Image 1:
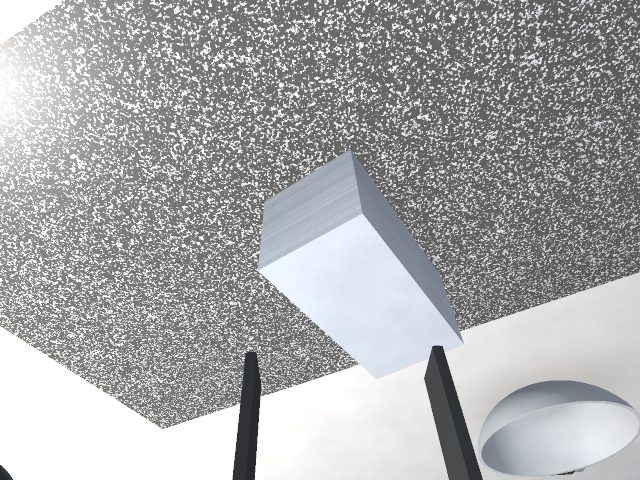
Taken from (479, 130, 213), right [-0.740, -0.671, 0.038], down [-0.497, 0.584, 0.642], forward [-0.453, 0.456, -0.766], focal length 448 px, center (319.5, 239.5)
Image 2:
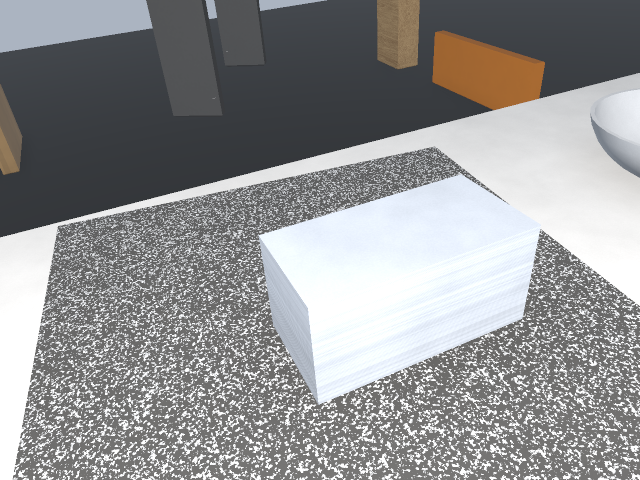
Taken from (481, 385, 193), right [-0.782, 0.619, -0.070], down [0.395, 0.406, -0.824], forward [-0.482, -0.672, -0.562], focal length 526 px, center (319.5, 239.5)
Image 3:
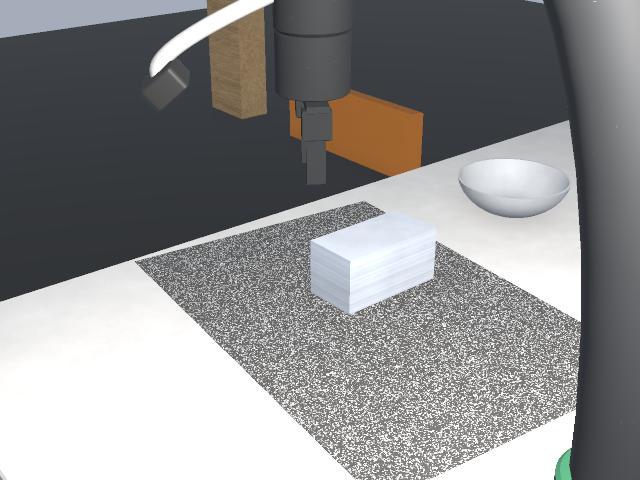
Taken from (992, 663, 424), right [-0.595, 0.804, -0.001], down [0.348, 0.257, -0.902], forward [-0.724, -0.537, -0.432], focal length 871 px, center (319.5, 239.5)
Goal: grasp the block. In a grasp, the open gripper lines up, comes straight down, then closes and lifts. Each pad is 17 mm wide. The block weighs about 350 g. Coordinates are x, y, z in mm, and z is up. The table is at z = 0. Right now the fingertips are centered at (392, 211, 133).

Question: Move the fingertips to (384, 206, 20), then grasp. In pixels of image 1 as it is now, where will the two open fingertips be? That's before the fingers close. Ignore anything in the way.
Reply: (292, 176) and (394, 174)

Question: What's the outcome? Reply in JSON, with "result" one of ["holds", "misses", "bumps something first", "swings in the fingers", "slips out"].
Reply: {"result": "slips out"}
